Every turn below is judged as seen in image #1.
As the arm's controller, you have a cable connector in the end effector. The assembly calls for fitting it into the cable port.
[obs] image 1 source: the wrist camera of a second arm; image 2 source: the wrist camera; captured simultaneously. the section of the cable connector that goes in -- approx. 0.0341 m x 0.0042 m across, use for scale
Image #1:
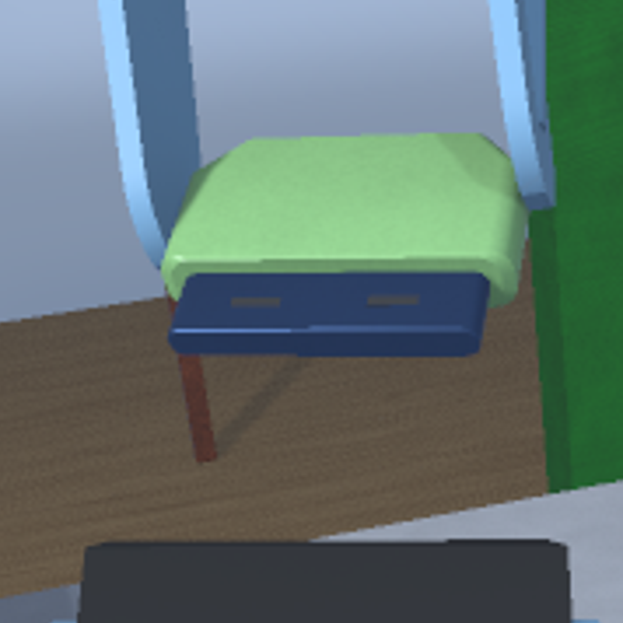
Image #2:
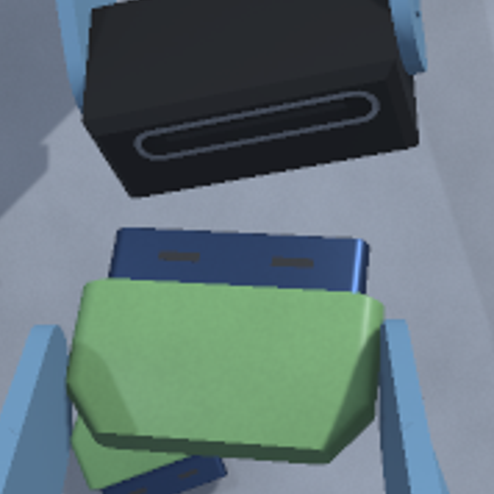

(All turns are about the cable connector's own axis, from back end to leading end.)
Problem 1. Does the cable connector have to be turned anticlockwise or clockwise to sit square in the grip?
anticlockwise
